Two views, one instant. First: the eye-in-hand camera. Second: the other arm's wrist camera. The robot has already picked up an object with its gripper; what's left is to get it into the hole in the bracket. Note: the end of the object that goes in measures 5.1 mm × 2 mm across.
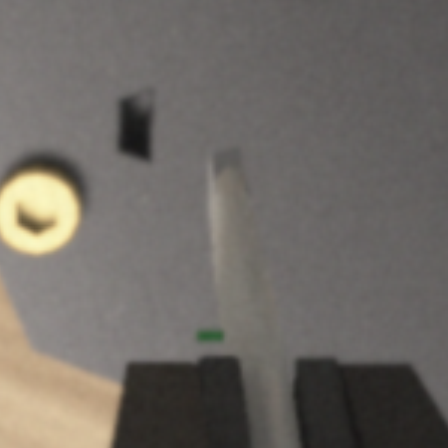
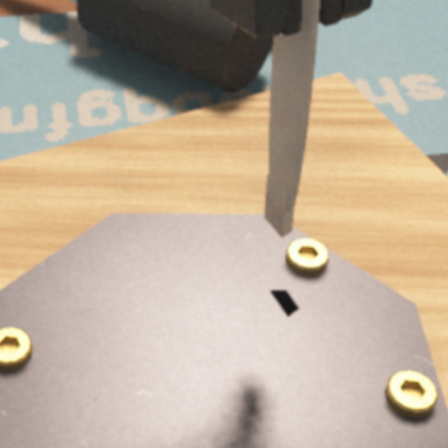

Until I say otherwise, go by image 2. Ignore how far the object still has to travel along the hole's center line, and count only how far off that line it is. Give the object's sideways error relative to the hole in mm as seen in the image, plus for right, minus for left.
-2.9 mm
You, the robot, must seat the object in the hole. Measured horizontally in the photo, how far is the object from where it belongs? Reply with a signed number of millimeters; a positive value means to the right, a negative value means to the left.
-2.9 mm
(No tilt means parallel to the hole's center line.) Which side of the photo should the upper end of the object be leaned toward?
The right.
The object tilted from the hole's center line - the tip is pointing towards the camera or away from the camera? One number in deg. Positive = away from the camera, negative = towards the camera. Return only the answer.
-6
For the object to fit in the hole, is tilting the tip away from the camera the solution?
Yes
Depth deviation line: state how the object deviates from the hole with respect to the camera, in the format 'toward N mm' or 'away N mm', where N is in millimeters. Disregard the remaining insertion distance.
toward 4.6 mm
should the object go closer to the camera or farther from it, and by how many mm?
farther from the camera, 4.6 mm
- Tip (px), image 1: [223, 179]
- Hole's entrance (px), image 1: [135, 126]
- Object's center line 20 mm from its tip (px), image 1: [247, 314]
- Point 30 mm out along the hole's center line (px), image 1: [152, 249]
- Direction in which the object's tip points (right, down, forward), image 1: [-0.03, -0.39, 0.92]
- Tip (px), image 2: [279, 226]
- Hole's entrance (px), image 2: [285, 301]
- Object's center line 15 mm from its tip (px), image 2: [286, 136]
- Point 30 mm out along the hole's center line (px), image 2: [313, 159]
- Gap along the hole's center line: 20.8 mm
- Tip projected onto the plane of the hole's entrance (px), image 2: [262, 319]
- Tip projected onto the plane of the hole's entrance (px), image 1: [202, 101]
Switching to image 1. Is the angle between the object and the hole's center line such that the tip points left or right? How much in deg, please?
2° right
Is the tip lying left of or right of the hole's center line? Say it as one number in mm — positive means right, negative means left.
+5.4
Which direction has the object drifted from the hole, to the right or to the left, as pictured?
It has drifted to the right.
